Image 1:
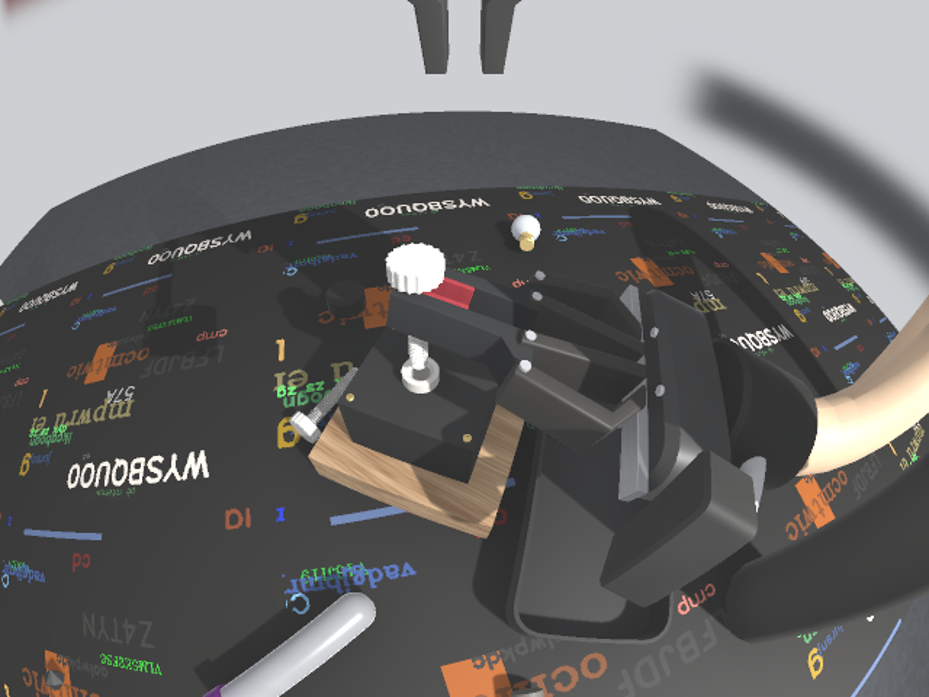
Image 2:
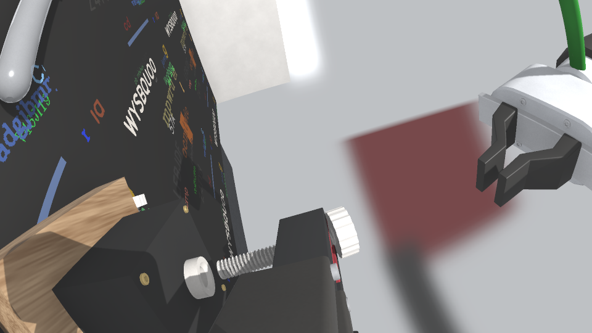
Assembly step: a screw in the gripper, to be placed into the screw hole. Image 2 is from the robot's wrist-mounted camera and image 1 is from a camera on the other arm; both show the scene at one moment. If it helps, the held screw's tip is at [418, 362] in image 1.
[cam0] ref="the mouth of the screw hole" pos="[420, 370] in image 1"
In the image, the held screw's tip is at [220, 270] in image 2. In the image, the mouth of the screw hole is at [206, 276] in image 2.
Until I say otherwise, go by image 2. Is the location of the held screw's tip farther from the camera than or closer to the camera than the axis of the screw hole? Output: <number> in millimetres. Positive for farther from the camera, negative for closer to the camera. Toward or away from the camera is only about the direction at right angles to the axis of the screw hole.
-0.8
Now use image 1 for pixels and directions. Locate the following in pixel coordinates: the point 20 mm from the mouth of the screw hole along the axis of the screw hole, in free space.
[419, 345]
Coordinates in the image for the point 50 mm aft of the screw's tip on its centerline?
[416, 288]
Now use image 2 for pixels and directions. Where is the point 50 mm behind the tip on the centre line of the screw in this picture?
[319, 240]
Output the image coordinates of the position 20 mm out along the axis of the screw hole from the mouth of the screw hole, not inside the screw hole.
[243, 266]
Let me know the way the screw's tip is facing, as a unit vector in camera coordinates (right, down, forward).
[-0.95, 0.30, -0.08]
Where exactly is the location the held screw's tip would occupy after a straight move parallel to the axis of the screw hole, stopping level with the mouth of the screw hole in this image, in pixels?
[205, 274]
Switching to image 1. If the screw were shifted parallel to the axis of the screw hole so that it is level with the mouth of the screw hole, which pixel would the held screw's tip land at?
[419, 372]
